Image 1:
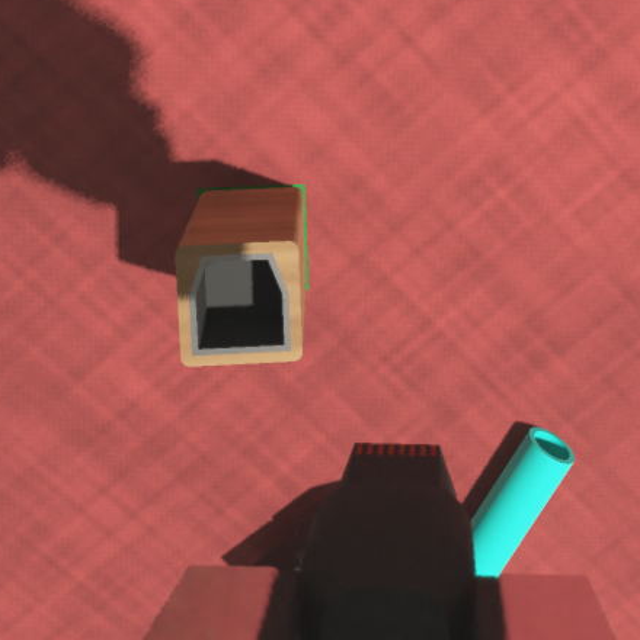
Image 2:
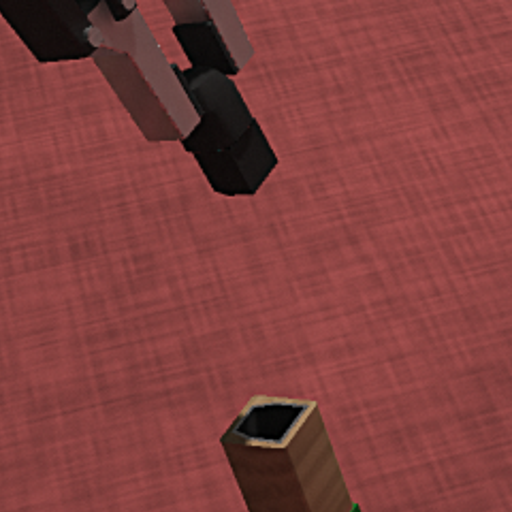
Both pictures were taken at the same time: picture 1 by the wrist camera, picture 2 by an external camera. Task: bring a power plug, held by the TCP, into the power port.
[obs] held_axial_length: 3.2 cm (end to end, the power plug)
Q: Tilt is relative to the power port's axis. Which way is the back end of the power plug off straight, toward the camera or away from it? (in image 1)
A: Toward the camera, by 7°.

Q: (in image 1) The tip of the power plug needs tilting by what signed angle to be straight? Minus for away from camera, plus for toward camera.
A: +7°

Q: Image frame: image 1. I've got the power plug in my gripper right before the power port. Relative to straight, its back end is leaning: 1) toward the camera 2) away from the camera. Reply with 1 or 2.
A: 1

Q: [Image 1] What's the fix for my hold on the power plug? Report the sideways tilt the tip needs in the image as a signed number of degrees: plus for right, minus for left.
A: -6°

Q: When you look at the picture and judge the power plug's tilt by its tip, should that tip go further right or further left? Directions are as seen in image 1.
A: The tip should go further left.

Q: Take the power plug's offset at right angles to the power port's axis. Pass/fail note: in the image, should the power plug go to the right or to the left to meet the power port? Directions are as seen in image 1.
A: To the left

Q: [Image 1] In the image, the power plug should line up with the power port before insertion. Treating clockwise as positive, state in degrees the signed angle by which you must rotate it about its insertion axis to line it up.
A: -2°

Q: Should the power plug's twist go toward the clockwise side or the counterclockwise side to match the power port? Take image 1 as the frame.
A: counterclockwise

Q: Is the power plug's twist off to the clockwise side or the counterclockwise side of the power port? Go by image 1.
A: clockwise

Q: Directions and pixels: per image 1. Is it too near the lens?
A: No

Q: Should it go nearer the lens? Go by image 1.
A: Yes

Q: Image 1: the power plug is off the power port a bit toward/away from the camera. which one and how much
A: away, 0.6 mm
